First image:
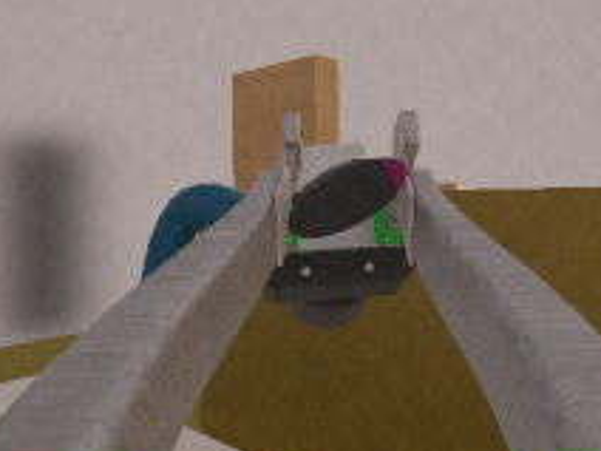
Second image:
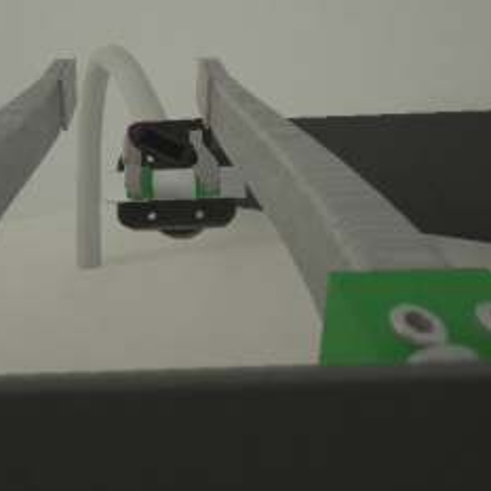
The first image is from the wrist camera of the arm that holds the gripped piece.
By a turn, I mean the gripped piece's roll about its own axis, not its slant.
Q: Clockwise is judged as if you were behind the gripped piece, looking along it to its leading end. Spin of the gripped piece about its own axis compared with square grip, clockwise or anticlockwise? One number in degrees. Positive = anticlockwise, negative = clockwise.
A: 28

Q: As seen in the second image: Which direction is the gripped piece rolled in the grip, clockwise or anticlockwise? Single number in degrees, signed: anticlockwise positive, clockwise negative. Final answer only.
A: -28

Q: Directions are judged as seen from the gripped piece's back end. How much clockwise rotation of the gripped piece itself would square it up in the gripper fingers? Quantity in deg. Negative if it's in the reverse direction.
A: 28
